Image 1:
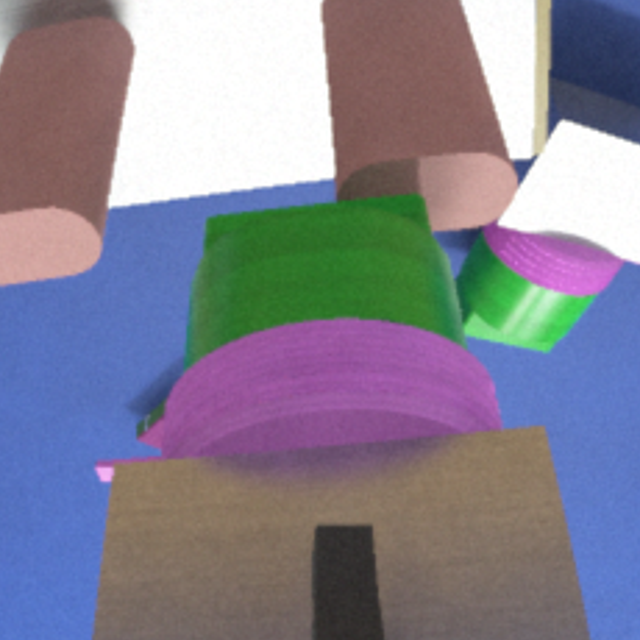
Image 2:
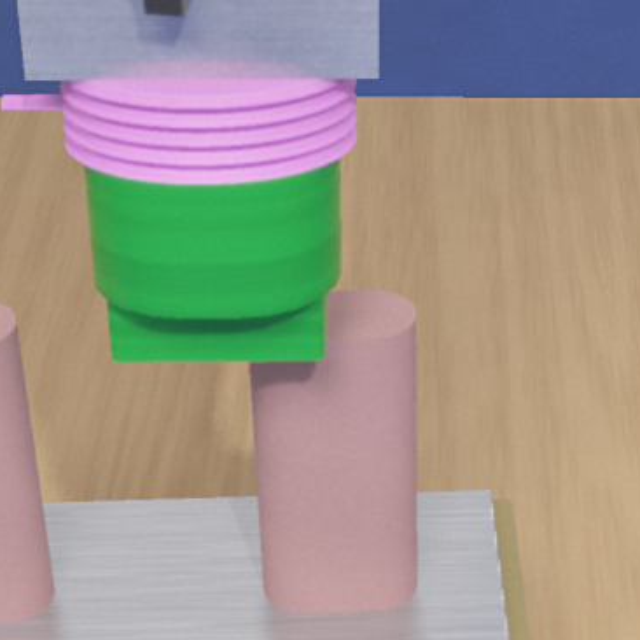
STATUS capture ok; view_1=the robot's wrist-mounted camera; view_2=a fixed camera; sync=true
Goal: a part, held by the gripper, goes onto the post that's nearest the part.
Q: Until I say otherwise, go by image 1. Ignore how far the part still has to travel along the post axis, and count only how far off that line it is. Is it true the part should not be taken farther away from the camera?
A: Yes
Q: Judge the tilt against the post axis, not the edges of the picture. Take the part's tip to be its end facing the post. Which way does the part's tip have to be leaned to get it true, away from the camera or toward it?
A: Toward
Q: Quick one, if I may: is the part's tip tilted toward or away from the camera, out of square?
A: Away
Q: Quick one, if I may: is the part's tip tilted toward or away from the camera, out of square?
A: Away
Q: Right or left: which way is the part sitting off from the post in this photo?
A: left
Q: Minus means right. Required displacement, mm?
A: -16.0 mm
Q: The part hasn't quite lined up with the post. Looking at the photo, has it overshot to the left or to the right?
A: It has overshot to the left.
